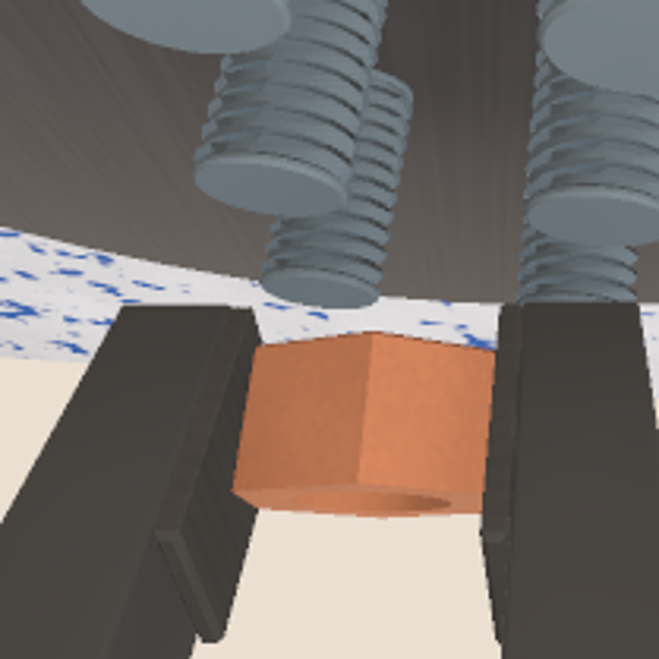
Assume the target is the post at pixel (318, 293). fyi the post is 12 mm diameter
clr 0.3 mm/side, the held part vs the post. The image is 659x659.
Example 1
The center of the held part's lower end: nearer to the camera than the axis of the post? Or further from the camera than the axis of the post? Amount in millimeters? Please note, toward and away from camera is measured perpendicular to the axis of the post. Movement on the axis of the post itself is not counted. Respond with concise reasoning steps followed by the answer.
Leading end at x=384, y=363, post at x=318, y=293
Gap along the axis ≈ 7.7 mm
Pushed straight on, it lands at x=399, y=269
Its miss has a component of 34.8 px nearer to the camera
Scale that way ≈ 2.95 px/mm
Offset = 34.8 / 2.95 = 11.8 mm
Answer: 11.8 mm nearer
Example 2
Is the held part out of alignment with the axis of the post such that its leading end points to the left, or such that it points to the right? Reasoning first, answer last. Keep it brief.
Leading end at x=384, y=363
10 mm back along its center line: x=371, y=499
If it were straight, that would be at x=362, y=499
The difference has a component of 8.8 px to the right
At about 12.9 px/mm, that's 8.8 / 12.9 = 0.7 mm
Its tail end leans asin(0.7 / 10) = 4° that way, so its leading end points to the left
Answer: Left
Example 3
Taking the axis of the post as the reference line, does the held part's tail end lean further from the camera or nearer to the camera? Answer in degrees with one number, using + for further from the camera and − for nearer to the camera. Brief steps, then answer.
If it were straight, the held part would be seen about 79° from end-on
It's seen about 78° from end-on
Its tail end leans 79 - 78 = 1° nearer to the camera, so its leading end points further from the camera
Answer: -1
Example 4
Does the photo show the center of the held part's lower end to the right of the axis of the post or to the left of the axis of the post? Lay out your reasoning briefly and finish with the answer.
Leading end at x=384, y=363, post at x=318, y=293
Gap along the axis ≈ 7.7 mm
Pushed straight on, it lands at x=399, y=269
Its miss has a component of 75.0 px to the right
Scale that way ≈ 10.99 px/mm
Offset = 75.0 / 10.99 = 6.8 mm
Answer: Right
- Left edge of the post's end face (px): x=258, y=285
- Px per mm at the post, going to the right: 10.6
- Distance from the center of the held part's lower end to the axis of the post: 13.7 mm
